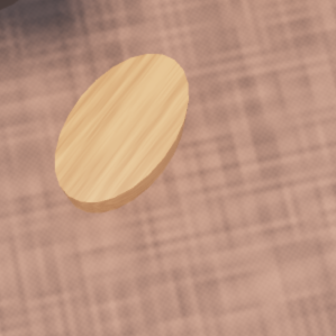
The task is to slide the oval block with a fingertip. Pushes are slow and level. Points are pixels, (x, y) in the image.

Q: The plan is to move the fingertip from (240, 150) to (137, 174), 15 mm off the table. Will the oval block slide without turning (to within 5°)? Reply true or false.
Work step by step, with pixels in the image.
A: In the image, it goes mostly left.
The center of mass is at (123, 135).
The push's line passes below the center of mass.
Pushing left, below the center of mass, turns it clockwise.
Answer: false
